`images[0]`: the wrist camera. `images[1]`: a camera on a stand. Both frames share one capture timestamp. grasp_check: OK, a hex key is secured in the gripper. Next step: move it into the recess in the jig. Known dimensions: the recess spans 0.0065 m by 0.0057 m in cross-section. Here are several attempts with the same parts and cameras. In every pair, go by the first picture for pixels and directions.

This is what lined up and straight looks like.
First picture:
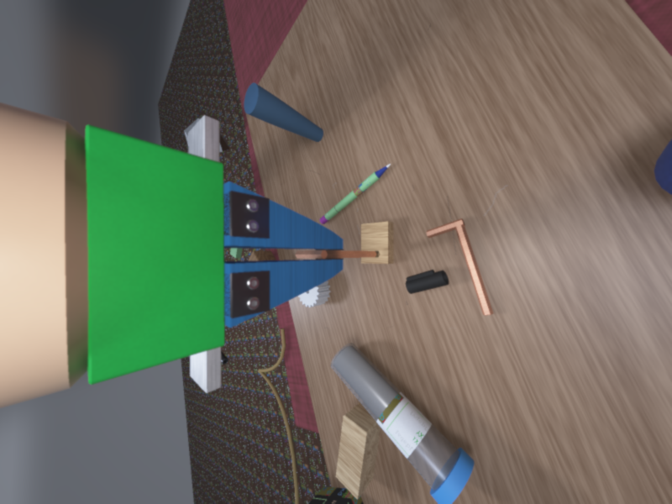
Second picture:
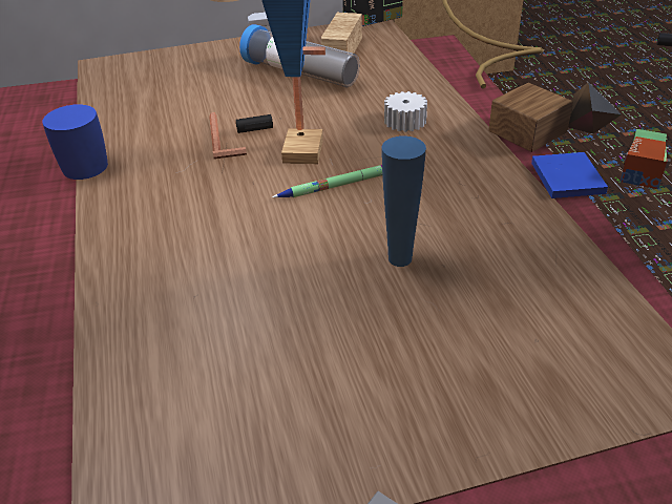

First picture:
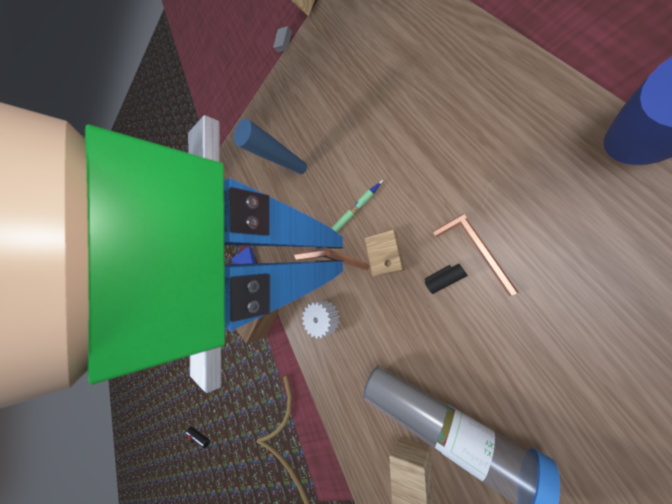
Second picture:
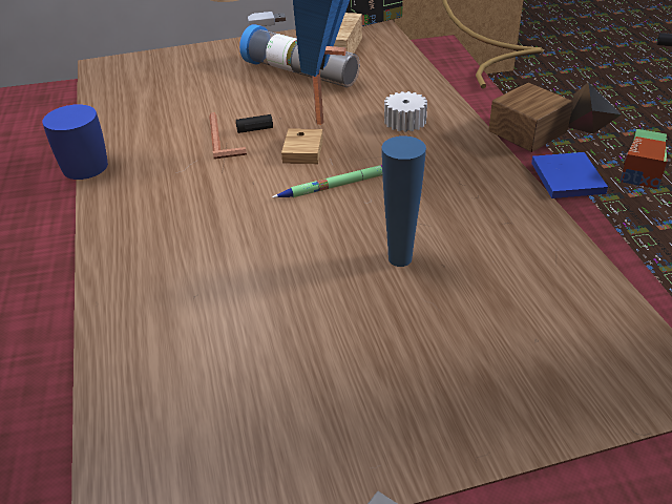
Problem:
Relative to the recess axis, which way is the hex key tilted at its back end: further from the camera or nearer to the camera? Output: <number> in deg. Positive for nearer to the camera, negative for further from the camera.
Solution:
-2
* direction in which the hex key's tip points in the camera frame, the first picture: [0.55, 0.19, 0.81]
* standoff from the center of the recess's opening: 10 mm

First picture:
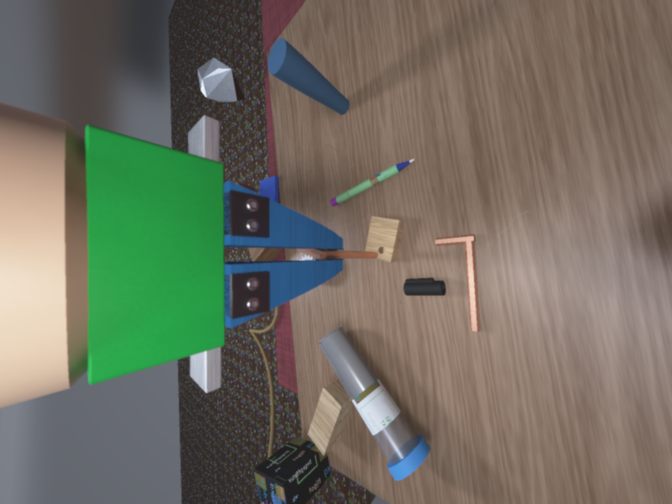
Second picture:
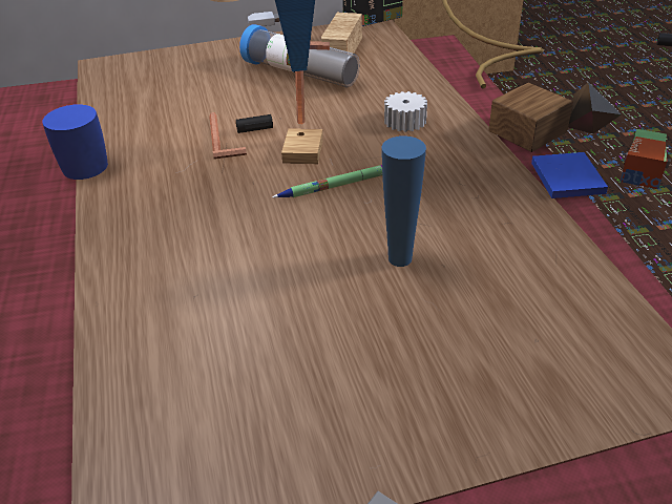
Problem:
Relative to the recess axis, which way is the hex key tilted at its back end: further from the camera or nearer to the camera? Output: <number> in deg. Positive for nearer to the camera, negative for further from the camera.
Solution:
-2
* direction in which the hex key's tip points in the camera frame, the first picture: [0.69, 0.01, 0.72]
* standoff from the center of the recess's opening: 8 mm
